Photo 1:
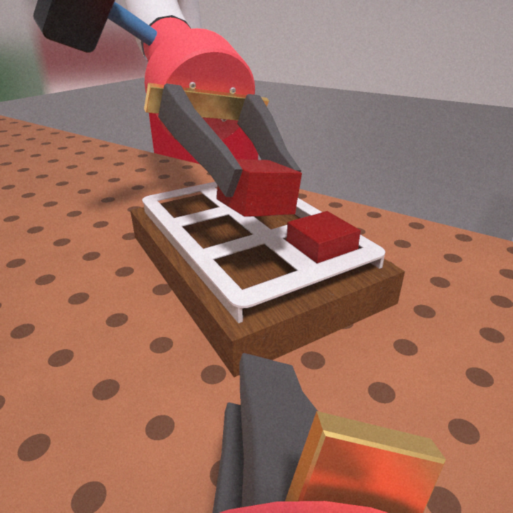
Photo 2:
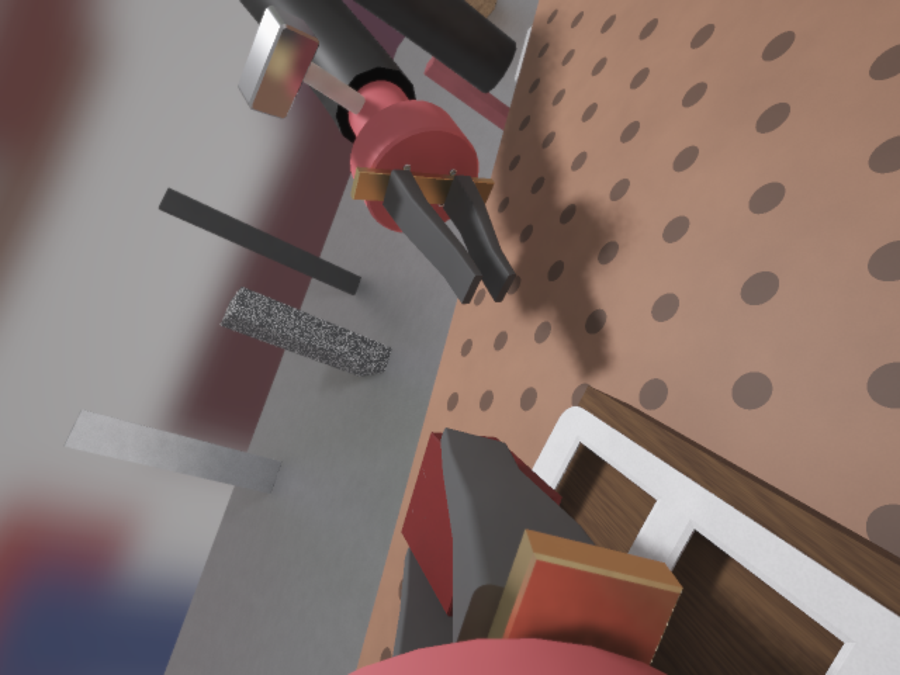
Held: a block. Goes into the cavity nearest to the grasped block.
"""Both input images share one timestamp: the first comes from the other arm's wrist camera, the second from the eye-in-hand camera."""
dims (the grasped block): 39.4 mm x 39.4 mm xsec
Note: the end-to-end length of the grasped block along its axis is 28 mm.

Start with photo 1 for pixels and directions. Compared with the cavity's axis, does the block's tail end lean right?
Yes

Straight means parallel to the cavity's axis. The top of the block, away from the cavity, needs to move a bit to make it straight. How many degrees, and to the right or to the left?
7° to the left

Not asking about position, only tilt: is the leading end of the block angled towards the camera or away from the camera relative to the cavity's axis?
Towards

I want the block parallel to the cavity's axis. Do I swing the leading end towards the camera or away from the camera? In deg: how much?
Away, 9 degrees

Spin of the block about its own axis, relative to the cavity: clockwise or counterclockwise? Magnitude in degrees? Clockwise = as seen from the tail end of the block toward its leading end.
0 degrees

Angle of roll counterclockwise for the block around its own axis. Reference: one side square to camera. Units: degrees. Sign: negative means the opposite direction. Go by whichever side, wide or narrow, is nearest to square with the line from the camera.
+33

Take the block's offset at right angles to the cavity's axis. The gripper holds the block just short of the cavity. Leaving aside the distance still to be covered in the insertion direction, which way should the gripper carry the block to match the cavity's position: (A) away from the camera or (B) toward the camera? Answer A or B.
B
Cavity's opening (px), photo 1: (254, 263)
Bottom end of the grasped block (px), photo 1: (254, 207)
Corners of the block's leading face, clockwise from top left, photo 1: (217, 199), (263, 198), (294, 214), (244, 217)
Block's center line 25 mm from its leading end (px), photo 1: (259, 170)
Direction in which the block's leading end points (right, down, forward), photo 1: [-0.13, 0.92, 0.37]
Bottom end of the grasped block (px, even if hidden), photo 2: (509, 515)
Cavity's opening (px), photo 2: (585, 517)
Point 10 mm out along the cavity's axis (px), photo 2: (567, 511)
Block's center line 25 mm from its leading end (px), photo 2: (446, 516)
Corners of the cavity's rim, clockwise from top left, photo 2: (578, 440), (655, 499), (594, 609), (530, 531)
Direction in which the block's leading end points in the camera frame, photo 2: [0.86, 0.16, 0.49]
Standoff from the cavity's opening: 40.3 mm
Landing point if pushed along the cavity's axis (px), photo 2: (590, 537)
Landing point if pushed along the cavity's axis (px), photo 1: (255, 257)

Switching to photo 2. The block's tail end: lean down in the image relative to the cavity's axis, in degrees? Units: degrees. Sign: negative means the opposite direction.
+12

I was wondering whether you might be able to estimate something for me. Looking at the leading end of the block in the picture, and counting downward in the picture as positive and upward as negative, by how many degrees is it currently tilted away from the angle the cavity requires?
-12°
